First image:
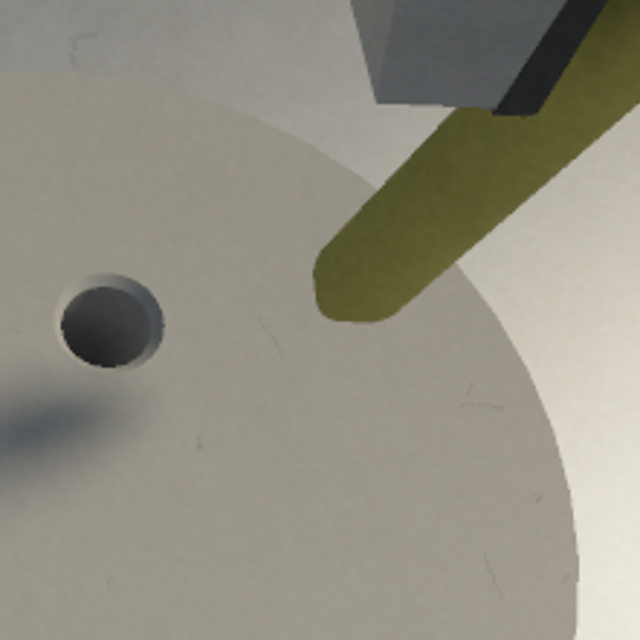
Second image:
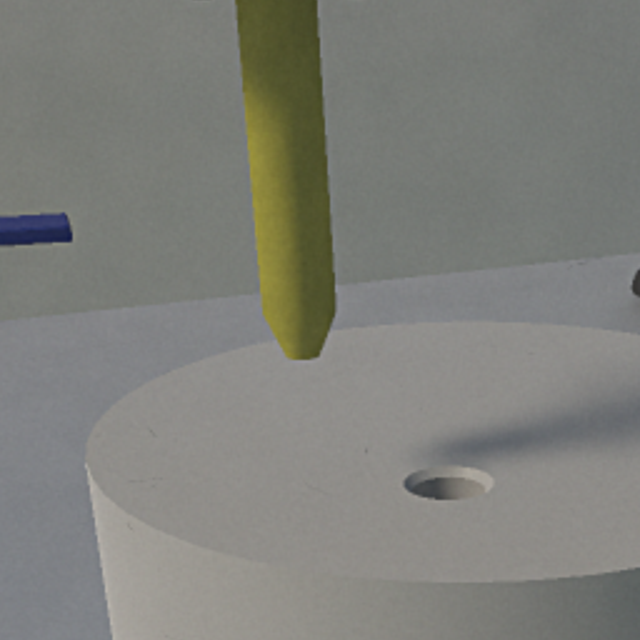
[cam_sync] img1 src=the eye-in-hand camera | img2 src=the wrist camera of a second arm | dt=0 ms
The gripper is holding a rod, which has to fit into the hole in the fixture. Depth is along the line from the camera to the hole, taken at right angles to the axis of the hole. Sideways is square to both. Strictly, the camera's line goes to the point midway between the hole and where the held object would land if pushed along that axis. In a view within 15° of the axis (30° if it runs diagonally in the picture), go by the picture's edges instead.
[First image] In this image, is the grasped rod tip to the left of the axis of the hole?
no
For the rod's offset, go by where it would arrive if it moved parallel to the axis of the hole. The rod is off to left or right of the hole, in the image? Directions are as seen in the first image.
Right
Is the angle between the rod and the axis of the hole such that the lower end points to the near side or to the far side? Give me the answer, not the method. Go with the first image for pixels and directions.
far side
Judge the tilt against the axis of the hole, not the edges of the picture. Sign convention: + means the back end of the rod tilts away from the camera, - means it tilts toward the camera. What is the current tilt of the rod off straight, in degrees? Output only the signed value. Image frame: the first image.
-3
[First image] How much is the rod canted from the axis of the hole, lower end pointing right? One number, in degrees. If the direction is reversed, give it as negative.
-2
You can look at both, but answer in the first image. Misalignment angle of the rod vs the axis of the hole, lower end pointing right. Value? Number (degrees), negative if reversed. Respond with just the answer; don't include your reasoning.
-2
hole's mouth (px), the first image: [108, 322]
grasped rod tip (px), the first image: [338, 301]
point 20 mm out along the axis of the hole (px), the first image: [194, 186]
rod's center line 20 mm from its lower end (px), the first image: [487, 158]
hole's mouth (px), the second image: [448, 482]
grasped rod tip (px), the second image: [303, 356]
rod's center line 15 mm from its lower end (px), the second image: [289, 179]
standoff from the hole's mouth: 11.6 mm
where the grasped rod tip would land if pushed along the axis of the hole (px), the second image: [311, 478]
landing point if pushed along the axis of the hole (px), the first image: [274, 370]
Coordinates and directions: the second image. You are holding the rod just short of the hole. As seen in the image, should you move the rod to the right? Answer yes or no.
Yes
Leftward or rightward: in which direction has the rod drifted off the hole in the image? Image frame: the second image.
Leftward
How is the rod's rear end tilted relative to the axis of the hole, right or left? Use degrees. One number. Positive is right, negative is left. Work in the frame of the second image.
0
